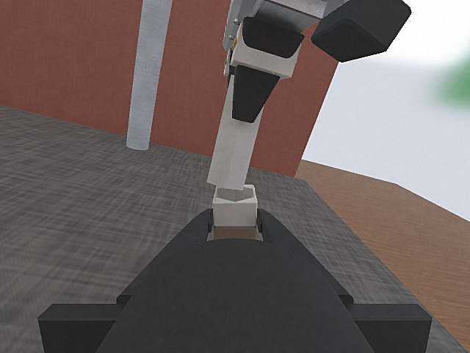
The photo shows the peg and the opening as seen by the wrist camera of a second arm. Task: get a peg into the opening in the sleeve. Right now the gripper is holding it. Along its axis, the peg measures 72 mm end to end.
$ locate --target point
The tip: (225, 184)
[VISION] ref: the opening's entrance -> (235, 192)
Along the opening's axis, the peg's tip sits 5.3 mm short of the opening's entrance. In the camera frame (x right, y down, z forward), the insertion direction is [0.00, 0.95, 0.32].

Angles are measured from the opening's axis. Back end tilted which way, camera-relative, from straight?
Away from the camera.

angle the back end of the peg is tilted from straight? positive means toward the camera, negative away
-11°

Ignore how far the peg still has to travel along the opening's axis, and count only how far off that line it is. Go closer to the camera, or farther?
Closer.

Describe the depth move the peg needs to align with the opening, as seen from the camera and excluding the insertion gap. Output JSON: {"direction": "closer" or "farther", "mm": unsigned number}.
{"direction": "closer", "mm": 3}
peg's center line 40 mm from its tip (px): (238, 129)
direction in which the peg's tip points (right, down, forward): [-0.24, 0.96, 0.13]
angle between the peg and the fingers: 11 deg
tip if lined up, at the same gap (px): (235, 185)
